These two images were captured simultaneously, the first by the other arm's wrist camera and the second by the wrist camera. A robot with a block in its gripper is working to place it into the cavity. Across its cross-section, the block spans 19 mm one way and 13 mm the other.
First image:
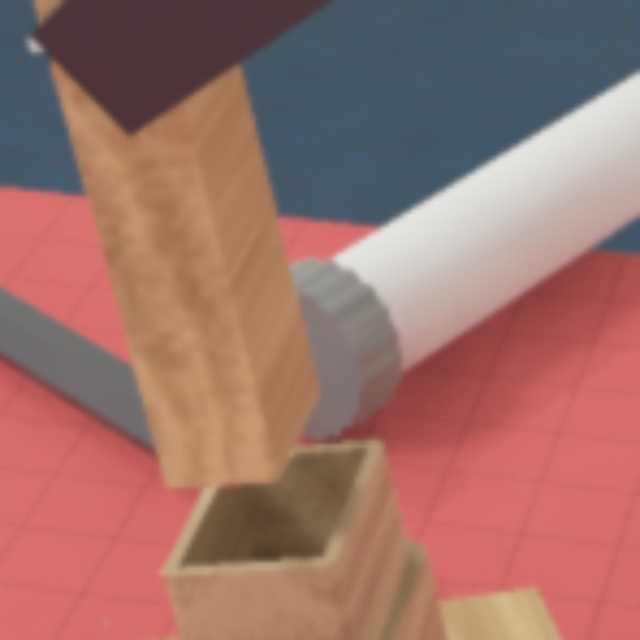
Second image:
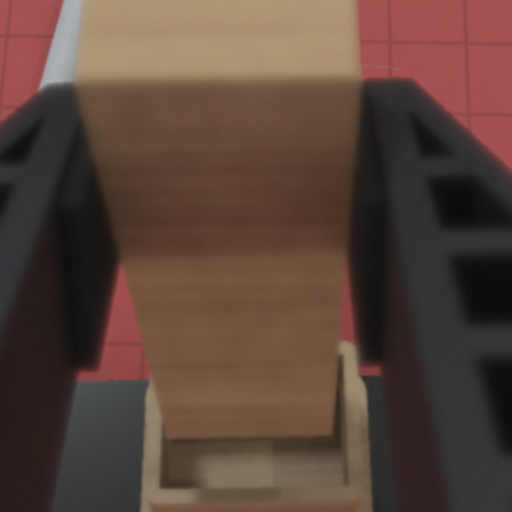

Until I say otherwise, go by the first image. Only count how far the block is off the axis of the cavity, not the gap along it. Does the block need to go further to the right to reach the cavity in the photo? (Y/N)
Y
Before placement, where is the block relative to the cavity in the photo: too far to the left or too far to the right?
It's too far to the left.
